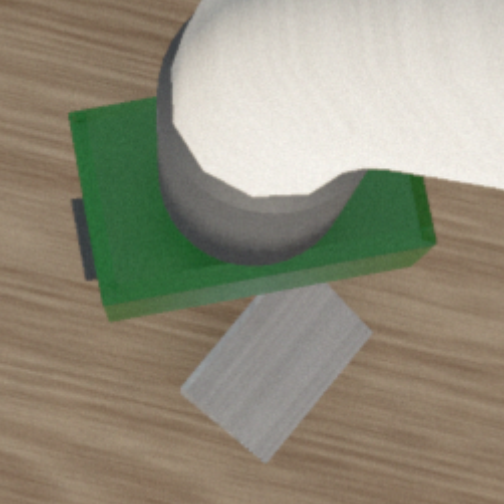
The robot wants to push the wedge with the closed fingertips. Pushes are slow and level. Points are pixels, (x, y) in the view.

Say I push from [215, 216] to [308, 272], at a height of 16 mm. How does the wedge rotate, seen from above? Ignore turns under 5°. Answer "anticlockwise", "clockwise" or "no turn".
clockwise
